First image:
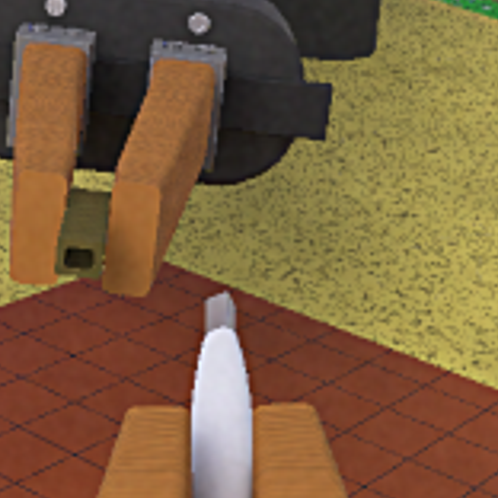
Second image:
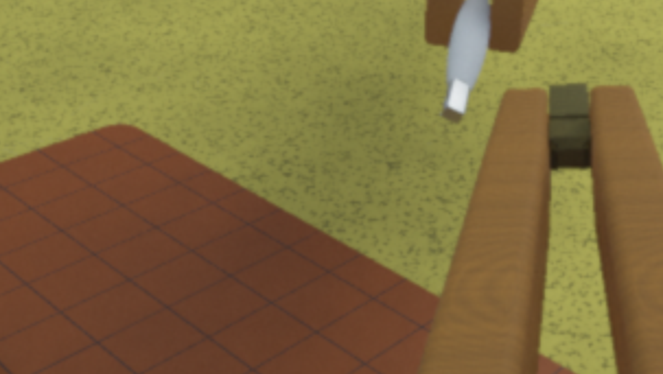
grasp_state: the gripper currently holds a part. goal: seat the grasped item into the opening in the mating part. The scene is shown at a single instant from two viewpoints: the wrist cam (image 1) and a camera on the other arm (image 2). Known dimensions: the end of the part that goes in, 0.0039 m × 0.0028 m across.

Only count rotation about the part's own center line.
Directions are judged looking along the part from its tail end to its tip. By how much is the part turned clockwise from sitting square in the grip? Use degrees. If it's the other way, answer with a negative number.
-23
